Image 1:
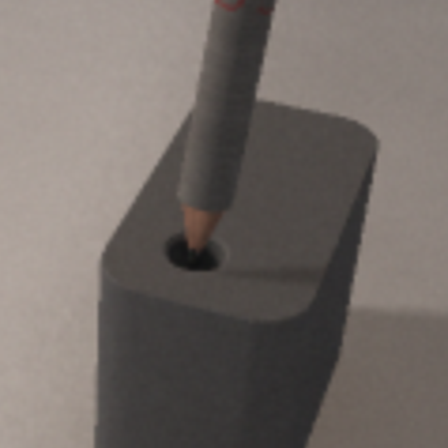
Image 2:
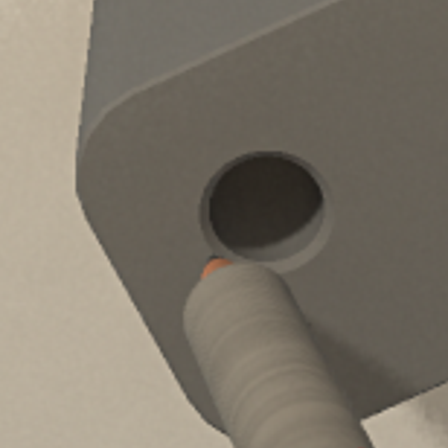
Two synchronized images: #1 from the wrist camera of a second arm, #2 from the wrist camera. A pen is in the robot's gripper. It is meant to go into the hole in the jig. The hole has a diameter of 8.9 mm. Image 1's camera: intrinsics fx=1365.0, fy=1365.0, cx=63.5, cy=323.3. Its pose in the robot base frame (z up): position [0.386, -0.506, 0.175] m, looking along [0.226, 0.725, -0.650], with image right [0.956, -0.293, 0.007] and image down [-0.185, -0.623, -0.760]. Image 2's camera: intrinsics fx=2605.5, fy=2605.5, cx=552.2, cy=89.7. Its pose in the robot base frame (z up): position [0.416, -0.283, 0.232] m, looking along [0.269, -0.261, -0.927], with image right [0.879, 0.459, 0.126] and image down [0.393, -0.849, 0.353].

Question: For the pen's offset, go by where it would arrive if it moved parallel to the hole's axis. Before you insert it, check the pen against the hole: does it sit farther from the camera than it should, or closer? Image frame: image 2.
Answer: Farther

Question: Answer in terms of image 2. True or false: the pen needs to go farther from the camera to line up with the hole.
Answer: False

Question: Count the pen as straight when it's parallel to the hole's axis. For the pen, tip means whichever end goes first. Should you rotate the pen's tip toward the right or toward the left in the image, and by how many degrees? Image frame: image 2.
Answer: Toward the right, 10°
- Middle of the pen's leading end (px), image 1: (193, 260)
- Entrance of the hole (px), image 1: (196, 250)
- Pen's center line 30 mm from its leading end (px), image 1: (230, 73)
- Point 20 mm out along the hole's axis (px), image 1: (206, 140)
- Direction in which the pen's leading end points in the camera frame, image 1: [-0.12, 0.84, 0.54]
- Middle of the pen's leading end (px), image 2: (212, 260)
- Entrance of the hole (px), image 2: (267, 213)
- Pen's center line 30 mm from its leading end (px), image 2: (296, 433)
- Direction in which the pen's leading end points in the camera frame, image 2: [-0.30, -0.32, 0.90]
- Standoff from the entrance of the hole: 2.0 mm
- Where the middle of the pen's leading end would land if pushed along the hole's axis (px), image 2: (212, 249)
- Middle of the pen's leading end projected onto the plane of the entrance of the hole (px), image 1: (192, 271)

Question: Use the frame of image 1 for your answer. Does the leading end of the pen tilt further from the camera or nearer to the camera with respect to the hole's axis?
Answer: Nearer

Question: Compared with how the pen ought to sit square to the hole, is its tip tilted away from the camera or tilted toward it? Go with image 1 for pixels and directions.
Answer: Toward it
